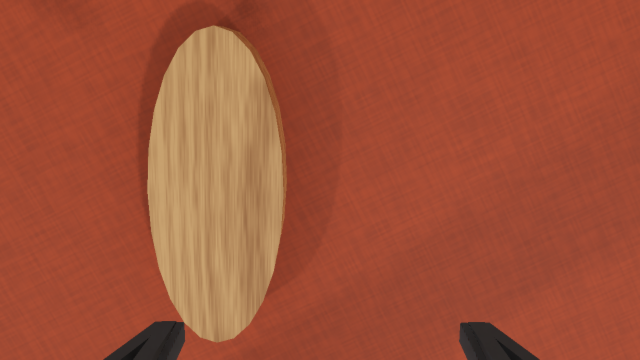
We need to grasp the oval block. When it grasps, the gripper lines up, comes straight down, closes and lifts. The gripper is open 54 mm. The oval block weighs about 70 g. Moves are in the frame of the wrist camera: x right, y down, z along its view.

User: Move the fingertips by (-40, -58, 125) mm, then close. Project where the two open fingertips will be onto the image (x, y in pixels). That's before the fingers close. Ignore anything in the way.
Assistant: (152, 109) and (288, 109)

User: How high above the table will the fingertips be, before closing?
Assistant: 8 mm

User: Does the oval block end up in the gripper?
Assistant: Yes

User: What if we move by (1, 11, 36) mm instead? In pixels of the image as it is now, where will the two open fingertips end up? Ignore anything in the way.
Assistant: (220, 341) and (432, 341)

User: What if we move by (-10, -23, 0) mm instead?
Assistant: (136, 215) and (410, 215)

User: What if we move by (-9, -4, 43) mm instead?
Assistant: (186, 275) and (390, 275)

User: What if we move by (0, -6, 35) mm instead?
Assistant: (215, 273) and (428, 273)

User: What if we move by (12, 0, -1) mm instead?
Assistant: (244, 331) and (519, 332)
